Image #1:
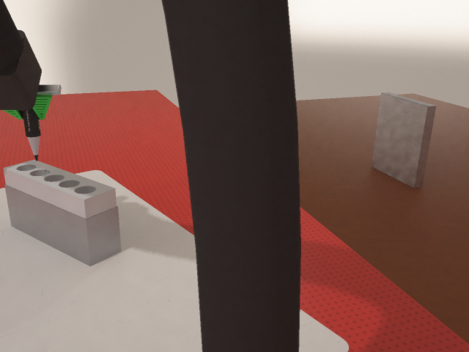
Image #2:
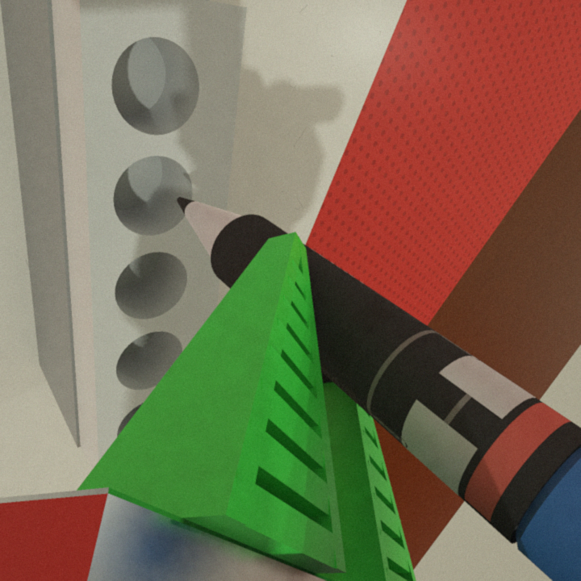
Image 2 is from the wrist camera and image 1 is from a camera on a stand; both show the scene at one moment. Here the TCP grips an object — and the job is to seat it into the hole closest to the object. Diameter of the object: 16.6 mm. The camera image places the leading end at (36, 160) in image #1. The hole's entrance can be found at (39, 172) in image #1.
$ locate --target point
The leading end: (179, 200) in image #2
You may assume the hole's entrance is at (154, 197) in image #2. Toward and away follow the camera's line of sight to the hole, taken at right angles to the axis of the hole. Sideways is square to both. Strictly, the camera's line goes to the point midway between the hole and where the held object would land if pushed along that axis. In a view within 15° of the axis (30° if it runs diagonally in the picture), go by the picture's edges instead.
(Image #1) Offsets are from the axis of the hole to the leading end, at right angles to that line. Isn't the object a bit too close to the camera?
No
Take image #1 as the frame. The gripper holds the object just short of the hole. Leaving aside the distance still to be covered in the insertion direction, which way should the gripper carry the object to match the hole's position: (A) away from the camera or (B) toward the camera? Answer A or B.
B
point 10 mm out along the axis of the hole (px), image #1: (38, 164)
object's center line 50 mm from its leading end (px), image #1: (31, 120)
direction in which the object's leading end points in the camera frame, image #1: [-0.02, 0.93, 0.36]
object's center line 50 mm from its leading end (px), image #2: (294, 289)
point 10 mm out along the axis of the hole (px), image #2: (170, 209)
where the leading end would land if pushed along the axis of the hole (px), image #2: (157, 182)
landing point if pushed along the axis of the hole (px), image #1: (38, 171)
